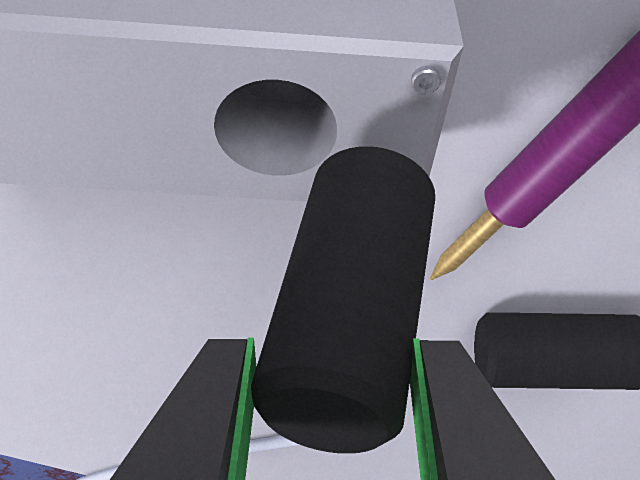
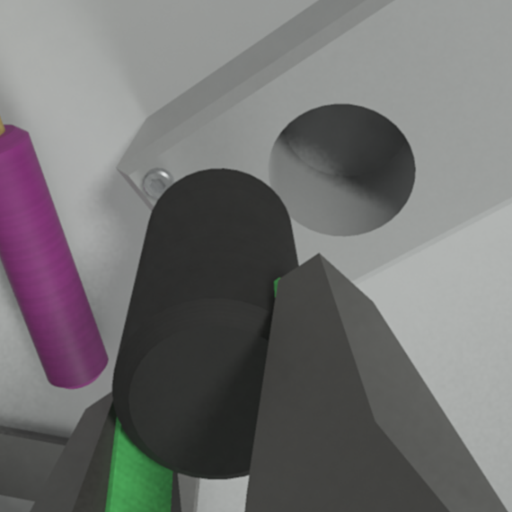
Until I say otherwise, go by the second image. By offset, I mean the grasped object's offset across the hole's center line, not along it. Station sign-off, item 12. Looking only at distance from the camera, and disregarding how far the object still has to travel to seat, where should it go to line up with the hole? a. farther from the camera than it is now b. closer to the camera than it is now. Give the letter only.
b

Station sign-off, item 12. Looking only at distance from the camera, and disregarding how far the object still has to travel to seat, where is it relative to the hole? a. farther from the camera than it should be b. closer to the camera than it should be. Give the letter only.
a

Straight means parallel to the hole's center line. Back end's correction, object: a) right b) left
b

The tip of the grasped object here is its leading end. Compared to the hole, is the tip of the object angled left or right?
Left.

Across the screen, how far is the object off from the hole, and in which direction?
16.1 mm to the left

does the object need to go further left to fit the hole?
no

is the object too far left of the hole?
yes

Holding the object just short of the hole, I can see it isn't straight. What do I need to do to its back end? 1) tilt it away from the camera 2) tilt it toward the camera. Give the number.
1

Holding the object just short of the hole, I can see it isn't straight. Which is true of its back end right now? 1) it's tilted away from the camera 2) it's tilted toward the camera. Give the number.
2

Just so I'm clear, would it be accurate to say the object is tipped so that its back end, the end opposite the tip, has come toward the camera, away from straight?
Yes
